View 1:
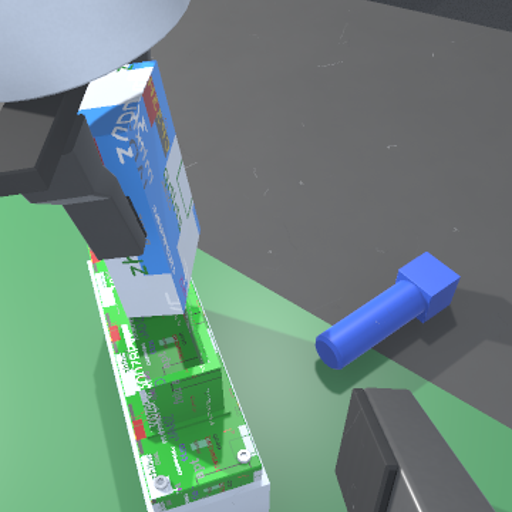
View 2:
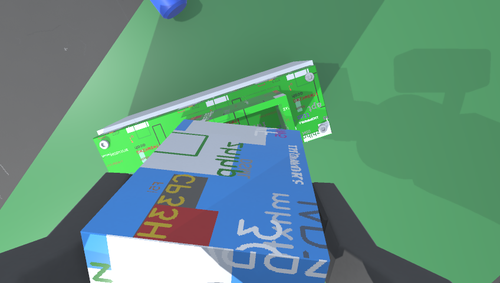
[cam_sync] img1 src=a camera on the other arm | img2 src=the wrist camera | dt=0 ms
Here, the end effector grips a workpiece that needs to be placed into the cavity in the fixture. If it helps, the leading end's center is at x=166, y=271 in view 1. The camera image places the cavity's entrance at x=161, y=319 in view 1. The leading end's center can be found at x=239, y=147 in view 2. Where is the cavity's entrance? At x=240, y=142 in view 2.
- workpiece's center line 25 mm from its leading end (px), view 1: x=148, y=214
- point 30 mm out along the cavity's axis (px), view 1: x=151, y=268
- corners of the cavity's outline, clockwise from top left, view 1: x=118, y=281, x=174, y=266, x=209, y=362, x=145, y=380
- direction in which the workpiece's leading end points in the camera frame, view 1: [0.19, 0.72, 0.66]
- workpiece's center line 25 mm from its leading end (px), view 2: x=231, y=178
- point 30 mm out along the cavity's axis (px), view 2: x=242, y=161
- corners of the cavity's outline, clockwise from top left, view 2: x=184, y=135, x=281, y=103, x=294, y=148, x=201, y=178
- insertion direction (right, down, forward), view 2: [-0.07, -0.25, 0.97]
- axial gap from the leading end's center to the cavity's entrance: 27.3 mm
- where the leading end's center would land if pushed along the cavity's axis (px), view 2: x=238, y=132
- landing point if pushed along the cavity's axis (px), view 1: x=174, y=317

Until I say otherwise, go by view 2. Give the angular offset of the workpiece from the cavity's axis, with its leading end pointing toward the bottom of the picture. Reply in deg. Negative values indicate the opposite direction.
-8

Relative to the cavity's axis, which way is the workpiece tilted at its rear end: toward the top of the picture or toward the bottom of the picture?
down

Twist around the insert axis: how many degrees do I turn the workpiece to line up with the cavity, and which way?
22°, counterclockwise

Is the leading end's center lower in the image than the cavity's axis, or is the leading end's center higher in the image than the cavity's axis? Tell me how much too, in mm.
5.1 mm higher

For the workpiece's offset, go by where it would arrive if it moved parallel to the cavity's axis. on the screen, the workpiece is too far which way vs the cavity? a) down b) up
b

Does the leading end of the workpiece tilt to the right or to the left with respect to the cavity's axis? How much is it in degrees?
8 deg right

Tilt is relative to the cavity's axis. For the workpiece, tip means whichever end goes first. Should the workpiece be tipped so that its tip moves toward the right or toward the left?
Its tip should move toward the left.
